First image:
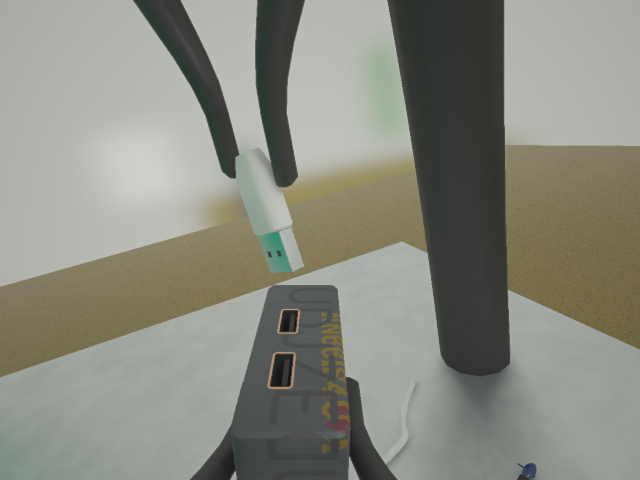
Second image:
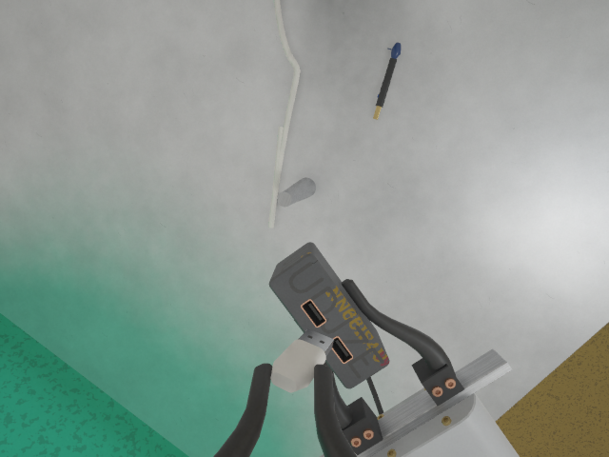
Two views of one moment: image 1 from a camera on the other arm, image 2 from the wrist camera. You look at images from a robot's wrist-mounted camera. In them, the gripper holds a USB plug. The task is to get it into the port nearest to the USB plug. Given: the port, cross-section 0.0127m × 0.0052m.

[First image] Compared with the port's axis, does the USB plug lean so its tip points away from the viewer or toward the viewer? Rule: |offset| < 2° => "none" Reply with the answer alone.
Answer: toward
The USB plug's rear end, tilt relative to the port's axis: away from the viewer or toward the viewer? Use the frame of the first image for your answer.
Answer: away
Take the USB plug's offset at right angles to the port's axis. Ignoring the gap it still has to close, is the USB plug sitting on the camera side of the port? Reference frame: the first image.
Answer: Yes
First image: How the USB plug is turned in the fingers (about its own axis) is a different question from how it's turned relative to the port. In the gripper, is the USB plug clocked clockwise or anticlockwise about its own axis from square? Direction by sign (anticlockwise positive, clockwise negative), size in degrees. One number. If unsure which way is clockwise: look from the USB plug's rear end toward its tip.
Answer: -12.5
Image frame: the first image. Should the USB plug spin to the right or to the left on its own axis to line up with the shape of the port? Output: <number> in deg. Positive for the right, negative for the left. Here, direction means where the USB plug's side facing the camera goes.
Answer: -41.6
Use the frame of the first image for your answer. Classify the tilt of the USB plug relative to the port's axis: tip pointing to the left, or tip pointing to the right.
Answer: right
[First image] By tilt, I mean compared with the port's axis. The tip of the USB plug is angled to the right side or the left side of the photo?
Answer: It is angled to the right side.
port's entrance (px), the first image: [289, 320]
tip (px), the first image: [287, 269]
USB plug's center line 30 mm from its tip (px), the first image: [252, 168]
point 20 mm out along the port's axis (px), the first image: [287, 263]
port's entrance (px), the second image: [313, 313]
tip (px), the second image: [319, 338]
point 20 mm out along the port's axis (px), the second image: [313, 331]
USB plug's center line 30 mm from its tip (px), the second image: [289, 375]
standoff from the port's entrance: 19.7 mm
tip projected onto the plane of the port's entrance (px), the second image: [318, 319]
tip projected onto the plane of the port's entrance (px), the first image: [289, 328]
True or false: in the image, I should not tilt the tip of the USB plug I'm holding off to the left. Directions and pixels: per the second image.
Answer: False
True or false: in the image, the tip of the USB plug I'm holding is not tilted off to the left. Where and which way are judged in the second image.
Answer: True
